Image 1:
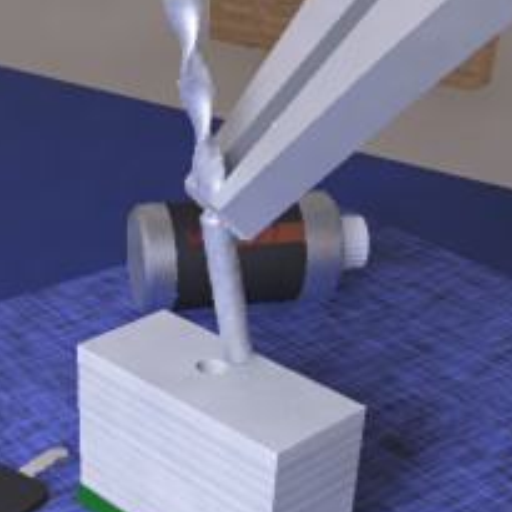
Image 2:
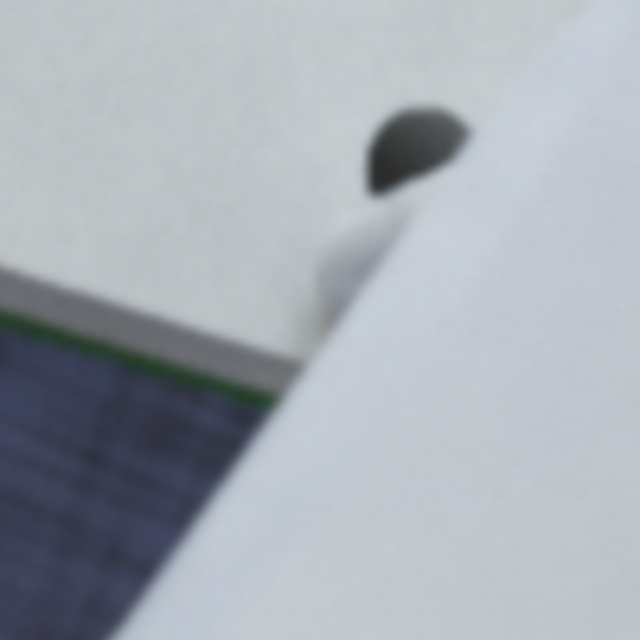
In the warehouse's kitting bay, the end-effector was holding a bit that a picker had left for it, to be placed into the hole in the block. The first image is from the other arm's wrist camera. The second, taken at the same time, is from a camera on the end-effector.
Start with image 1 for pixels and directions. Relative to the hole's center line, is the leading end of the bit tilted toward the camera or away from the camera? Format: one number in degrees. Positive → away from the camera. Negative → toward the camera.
6
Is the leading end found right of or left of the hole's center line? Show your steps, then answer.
Leading end at [238, 357], hole at [211, 366]
Gap along the axis ≈ 0.8 mm
Pushed straight in, it lands at [238, 360]
Its miss has a component of 26.5 px right
Scale that way ≈ 3.98 px/mm
Offset = 26.5 / 3.98 = 6.7 mm
Answer: right
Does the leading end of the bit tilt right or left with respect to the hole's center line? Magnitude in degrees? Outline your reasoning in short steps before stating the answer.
Leading end at [238, 357]
50 mm back along its center line: [209, 174]
If it were straight, that would be at [250, 163]
The difference has a component of 40.6 px left
At about 4.42 px/mm, that's 40.6 / 4.42 = 9.2 mm
Its tail end leans asin(9.2 / 50) = 11° that way, so its leading end points right
Answer: right, 11 deg
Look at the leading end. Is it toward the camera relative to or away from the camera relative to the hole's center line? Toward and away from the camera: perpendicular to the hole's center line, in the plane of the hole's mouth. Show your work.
Image 1: leading end at [238, 357], hole at [211, 366]
Image 2: leading end at [364, 275], hole at [426, 171]
Let g be the gap along the axis, d the offset away from image 1's camera, and s the offset to the right in image 1
s ≈ 6.7 mm
In image 1 it looks 2.4 mm out along the axis: 0.88 g + 0.48 d - 0.01 s = 2.4
In image 2 it looks 5.6 mm across the axis (down is positive): 0.95 d + 0.3 s = 5.6
Solving: g = 0.7 mm, d = 3.8 mm
Answer: away
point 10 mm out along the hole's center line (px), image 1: [213, 330]
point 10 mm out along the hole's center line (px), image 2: [489, 162]
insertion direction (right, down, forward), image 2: [-0.48, 0.12, 0.87]
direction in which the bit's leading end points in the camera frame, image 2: [-0.57, 0.28, 0.77]
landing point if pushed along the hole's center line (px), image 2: [359, 275]
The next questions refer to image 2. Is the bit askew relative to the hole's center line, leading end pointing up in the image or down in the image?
down
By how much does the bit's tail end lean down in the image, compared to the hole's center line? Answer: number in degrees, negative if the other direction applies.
-9
